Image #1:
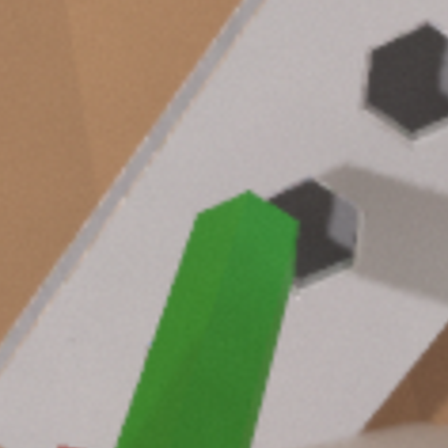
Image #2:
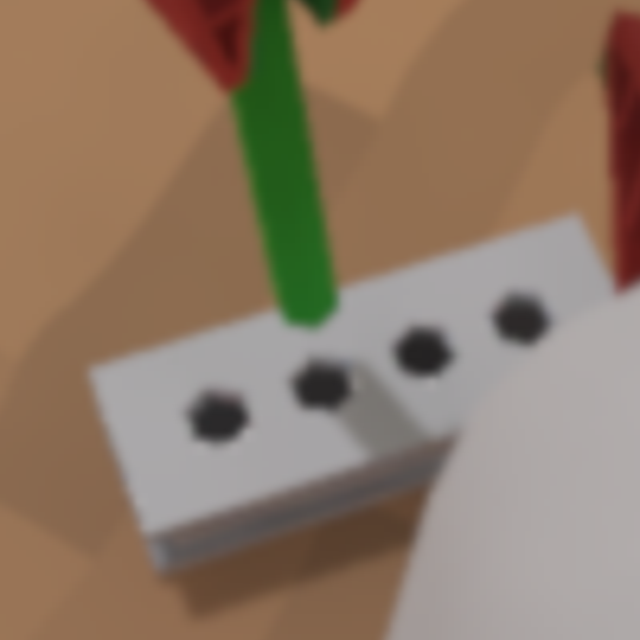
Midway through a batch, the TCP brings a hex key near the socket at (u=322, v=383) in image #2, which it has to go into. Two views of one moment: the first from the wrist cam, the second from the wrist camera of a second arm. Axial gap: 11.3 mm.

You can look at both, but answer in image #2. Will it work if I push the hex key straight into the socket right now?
No. Tilt the hex key's back end 4 degrees right, pivoting on its leading end. Move the hex key 1.4 mm right and 5.5 mm toward the camera. Then slide it straight in.
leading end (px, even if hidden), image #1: (246, 242)
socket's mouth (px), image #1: (305, 236)
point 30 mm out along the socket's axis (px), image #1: (301, 377)
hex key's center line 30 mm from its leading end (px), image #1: (198, 401)
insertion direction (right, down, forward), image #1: [0.16, -0.49, 0.86]
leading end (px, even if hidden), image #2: (308, 306)
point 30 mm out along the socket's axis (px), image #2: (316, 262)
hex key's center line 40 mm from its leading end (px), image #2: (270, 115)
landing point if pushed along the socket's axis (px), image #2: (310, 349)
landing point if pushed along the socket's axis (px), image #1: (250, 195)
